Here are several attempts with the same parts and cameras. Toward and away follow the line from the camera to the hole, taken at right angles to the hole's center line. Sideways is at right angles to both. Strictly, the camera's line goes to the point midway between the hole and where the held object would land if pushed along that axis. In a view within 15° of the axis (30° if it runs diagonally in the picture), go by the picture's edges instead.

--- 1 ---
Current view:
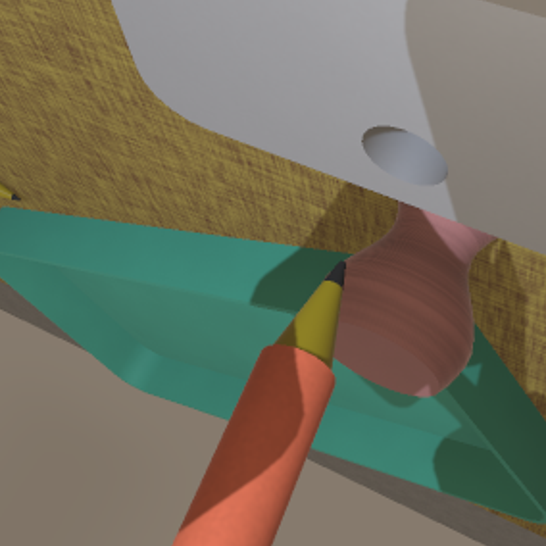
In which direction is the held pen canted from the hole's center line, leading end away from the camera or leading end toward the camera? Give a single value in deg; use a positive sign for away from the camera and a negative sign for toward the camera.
10
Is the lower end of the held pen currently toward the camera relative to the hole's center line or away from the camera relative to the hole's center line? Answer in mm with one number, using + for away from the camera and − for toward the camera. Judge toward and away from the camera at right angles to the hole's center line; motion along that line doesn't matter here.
7.3
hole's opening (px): [404, 156]
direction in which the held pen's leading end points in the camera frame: [0.39, -0.72, 0.58]
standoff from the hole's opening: 13.1 mm

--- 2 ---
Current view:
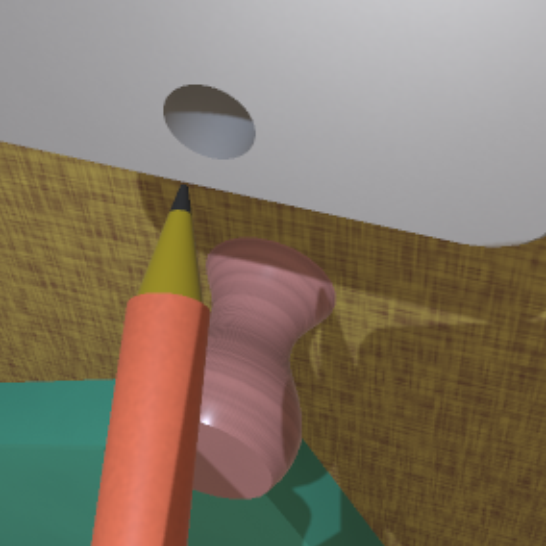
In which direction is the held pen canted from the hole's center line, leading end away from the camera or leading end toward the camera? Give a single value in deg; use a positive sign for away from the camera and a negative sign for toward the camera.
-8
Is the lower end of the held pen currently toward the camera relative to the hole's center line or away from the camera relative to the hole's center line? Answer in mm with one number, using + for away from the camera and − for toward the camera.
7.0
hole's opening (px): [208, 123]
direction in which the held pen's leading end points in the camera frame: [0.08, -0.86, 0.50]
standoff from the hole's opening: 4.3 mm

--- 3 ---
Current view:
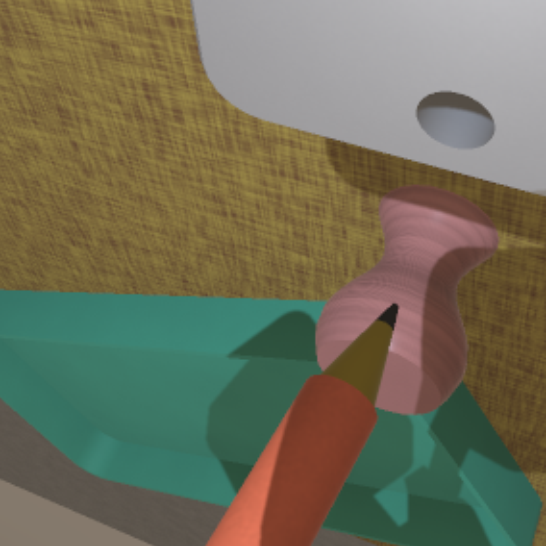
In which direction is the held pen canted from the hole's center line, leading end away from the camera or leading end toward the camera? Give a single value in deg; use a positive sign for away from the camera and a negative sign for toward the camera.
5
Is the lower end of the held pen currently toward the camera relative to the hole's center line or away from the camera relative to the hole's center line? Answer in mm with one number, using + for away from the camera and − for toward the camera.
1.5
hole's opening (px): [455, 121]
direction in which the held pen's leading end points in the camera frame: [0.50, -0.63, 0.59]
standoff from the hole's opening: 30.5 mm

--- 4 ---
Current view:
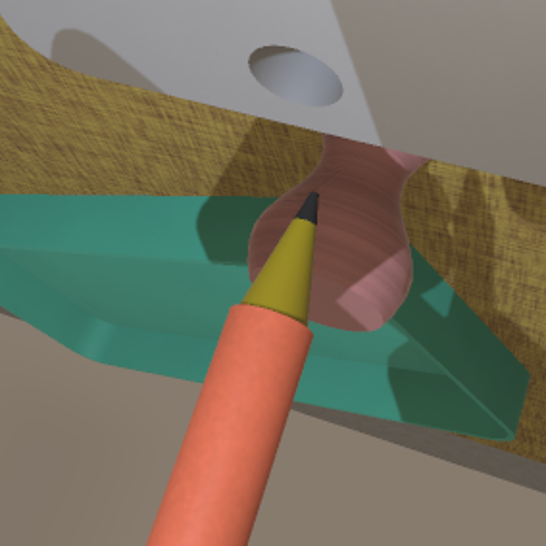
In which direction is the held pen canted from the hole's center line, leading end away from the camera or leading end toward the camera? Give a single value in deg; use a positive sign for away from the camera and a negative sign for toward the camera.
-1
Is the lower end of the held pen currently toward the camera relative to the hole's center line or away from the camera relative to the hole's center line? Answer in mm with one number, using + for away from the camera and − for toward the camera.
3.5
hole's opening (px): [295, 77]
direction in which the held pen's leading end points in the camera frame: [0.32, -0.87, 0.38]
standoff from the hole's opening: 10.8 mm

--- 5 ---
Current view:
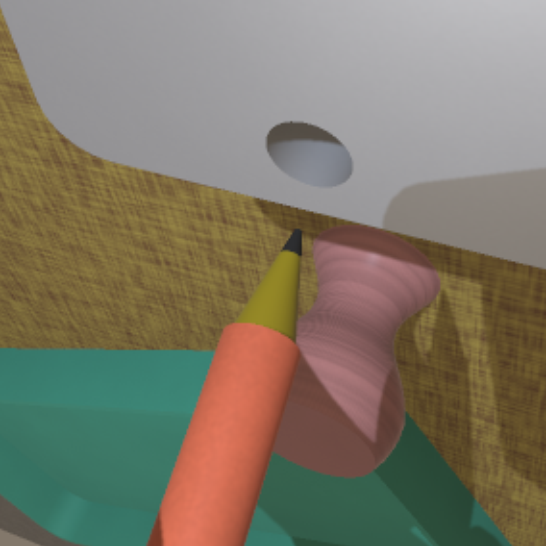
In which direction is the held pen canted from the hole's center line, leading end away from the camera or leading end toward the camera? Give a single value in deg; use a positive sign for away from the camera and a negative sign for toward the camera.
-3
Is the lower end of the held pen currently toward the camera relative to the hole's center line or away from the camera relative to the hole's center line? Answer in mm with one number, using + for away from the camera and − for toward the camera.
4.5
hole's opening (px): [308, 155]
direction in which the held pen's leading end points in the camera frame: [0.30, -0.79, 0.54]
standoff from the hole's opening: 7.5 mm

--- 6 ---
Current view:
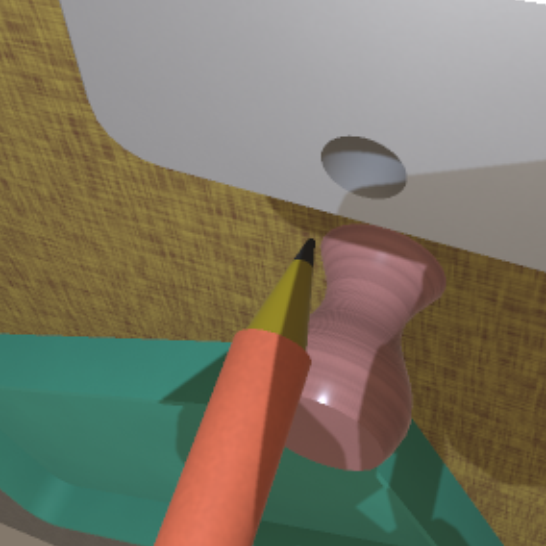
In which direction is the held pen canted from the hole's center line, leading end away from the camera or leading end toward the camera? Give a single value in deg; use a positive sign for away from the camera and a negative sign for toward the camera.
-2
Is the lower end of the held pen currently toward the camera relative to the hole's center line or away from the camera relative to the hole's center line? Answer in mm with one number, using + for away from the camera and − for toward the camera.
2.9
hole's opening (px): [363, 168]
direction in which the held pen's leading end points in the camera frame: [0.32, -0.77, 0.56]
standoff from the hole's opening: 11.1 mm

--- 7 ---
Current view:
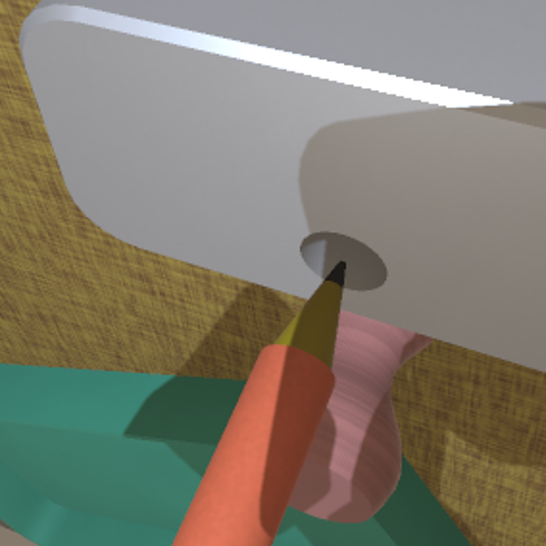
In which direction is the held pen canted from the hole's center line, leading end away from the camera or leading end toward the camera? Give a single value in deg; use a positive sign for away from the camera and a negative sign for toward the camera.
0
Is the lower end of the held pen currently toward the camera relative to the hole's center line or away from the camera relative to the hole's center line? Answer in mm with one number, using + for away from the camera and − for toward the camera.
0.0
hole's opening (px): [343, 262]
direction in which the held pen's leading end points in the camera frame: [0.39, -0.72, 0.58]
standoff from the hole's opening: 0.2 mm

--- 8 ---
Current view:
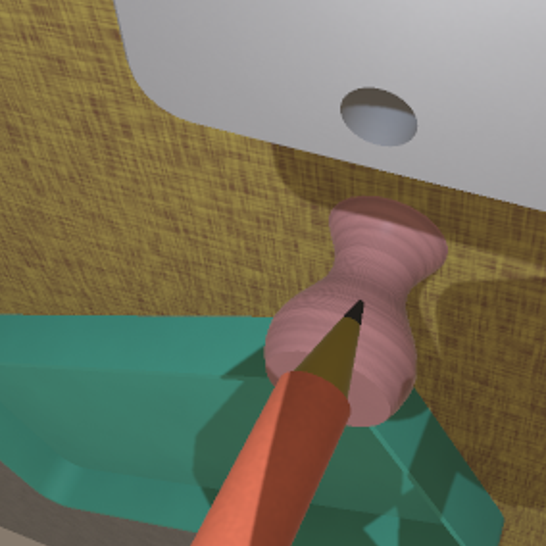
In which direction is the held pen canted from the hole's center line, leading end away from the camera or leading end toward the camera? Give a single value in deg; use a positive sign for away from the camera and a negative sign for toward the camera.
6
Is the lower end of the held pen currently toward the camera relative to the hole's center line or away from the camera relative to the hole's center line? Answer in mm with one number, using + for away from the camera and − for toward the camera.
4.6
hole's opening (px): [378, 117]
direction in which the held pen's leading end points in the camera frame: [0.43, -0.63, 0.65]
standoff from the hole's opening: 26.2 mm
